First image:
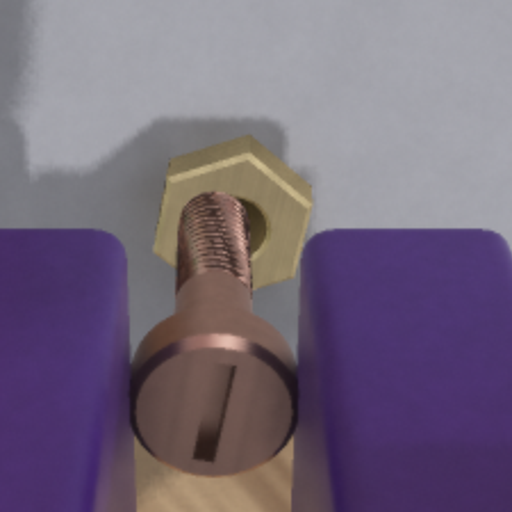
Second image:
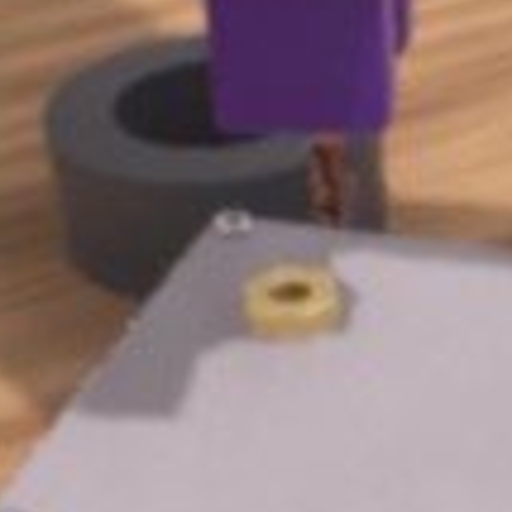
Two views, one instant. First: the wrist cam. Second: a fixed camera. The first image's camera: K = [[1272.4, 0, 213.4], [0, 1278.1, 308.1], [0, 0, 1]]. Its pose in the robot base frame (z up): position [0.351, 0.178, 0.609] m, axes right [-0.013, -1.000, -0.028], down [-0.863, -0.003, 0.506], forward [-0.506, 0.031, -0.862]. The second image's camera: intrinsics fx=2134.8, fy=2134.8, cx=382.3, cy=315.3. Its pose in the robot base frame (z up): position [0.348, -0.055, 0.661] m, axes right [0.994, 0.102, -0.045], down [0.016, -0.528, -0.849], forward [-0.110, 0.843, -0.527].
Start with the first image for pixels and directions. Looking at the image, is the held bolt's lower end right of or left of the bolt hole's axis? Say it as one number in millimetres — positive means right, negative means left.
-1.4
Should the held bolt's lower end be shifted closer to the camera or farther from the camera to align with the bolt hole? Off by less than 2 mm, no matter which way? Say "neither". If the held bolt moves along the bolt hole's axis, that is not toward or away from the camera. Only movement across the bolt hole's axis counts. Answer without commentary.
Farther
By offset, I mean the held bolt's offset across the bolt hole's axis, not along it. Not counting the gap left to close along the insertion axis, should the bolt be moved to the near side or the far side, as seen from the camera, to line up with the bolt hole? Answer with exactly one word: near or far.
far
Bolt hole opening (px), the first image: [231, 231]
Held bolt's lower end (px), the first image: [213, 221]
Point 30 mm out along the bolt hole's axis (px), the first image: [224, 461]
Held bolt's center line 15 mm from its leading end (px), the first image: [213, 334]
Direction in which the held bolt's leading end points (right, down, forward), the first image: [0.00, -0.51, 0.86]
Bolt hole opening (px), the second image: [290, 289]
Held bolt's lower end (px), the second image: [333, 214]
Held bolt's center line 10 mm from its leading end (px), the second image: [328, 145]
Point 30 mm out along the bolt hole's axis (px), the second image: [273, 80]
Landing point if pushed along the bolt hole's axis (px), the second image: [338, 286]
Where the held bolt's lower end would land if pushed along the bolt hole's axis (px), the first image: [217, 159]
